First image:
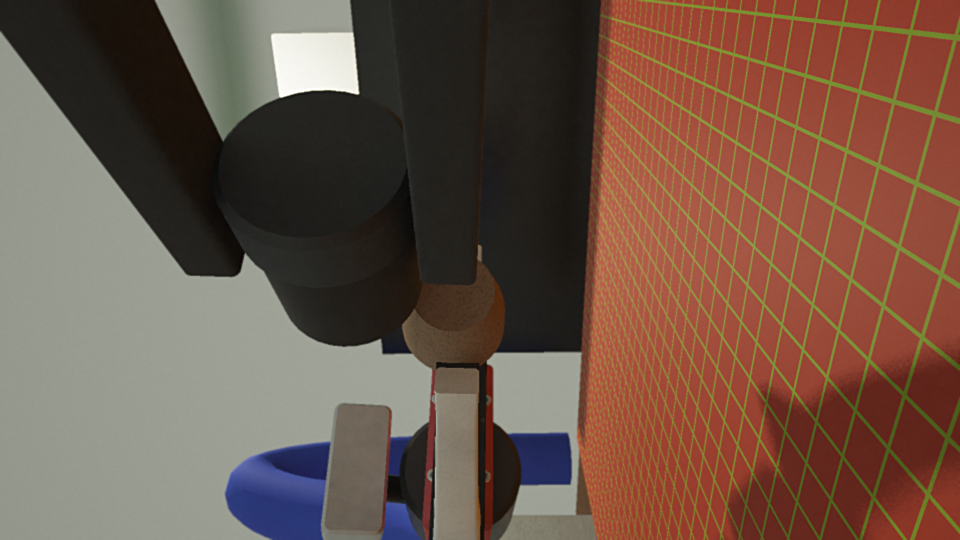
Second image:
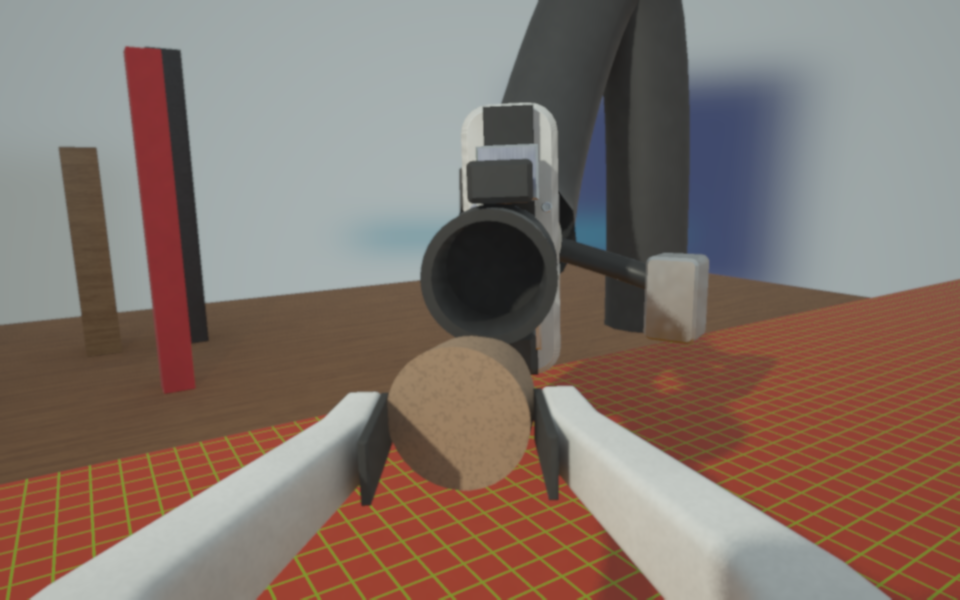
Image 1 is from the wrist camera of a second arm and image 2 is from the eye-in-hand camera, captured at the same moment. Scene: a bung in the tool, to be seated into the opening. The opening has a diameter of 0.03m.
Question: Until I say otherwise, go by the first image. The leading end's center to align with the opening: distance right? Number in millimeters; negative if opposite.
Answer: -25.3
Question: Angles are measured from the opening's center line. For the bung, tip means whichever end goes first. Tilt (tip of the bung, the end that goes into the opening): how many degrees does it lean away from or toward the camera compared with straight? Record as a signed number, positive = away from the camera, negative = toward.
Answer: -9°
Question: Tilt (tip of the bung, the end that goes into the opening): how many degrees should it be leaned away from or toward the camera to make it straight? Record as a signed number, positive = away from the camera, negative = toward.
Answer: 9°
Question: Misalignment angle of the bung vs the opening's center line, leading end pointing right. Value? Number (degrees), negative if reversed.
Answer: -1
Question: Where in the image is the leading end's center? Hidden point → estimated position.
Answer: [452, 290]
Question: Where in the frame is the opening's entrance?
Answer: [352, 281]
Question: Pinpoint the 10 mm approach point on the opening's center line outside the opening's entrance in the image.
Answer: [357, 299]
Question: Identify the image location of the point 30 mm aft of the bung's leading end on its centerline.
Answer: [453, 322]
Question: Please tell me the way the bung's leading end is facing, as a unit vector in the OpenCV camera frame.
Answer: [0.03, -0.34, -0.94]
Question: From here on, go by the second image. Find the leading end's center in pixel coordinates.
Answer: [487, 380]
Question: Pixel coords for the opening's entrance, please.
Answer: [488, 278]
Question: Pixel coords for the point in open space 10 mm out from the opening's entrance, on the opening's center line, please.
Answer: [486, 283]
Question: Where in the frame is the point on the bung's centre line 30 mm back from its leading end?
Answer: [457, 418]
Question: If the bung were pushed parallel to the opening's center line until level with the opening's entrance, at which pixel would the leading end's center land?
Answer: [488, 375]
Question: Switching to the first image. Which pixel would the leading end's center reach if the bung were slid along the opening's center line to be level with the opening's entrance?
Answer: [452, 282]
